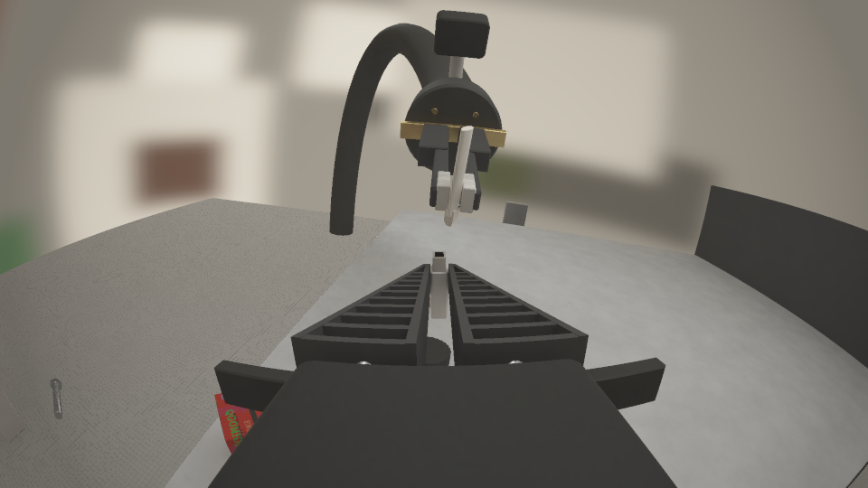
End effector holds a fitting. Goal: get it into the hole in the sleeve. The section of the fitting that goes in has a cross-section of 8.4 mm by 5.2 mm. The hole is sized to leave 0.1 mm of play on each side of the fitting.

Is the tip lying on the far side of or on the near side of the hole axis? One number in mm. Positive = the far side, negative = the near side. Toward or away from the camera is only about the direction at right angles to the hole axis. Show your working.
Tip at [450, 224], hole at [439, 254]
Gap along the axis ≈ 20.5 mm
Pushed straight in, it lands at [449, 258]
Its miss has a component of 3.8 px to the near side
Scale that way ≈ 0.6 px/mm
Offset = 3.8 / 0.6 = 6.3 mm
Answer: -6.3

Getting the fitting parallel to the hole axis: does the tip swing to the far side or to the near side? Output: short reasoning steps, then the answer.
If it were straight, the fitting would be seen about 75° from end-on
It's seen about 58° from end-on
Its back end leans 75 - 58 = 17° to the near side, so its tip points to the far side
Answer: Near side

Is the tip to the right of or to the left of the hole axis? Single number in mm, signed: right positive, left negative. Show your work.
Tip at [450, 224], hole at [439, 254]
Gap along the axis ≈ 20.5 mm
Pushed straight in, it lands at [449, 258]
Its miss has a component of 10.6 px right
Scale that way ≈ 1.69 px/mm
Offset = 10.6 / 1.69 = 6.3 mm
Answer: 6.3

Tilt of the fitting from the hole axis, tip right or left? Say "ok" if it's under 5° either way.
Left

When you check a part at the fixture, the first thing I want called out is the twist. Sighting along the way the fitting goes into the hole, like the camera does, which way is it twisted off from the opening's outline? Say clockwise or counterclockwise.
clockwise
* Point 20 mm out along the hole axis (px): [439, 222]
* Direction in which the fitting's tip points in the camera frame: [-0.14, 0.81, 0.57]
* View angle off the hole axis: 70°
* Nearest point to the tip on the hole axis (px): [439, 221]
